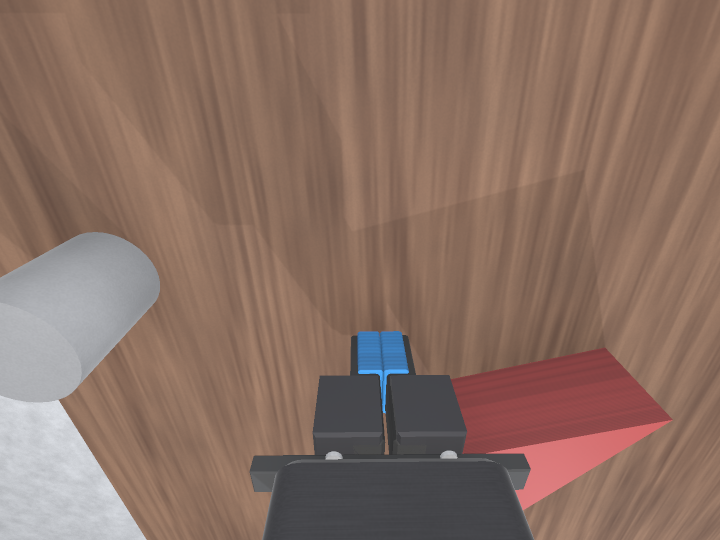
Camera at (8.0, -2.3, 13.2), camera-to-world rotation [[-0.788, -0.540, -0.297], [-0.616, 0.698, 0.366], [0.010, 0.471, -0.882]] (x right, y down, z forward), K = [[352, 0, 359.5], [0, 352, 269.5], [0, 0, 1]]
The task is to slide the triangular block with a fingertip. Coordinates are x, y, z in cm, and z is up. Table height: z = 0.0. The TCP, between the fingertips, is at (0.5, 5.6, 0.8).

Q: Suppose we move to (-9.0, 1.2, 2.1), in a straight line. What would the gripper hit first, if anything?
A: The triangular block

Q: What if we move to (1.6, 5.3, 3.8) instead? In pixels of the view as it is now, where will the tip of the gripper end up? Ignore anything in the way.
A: (366, 386)

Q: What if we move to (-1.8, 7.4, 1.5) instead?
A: (393, 406)
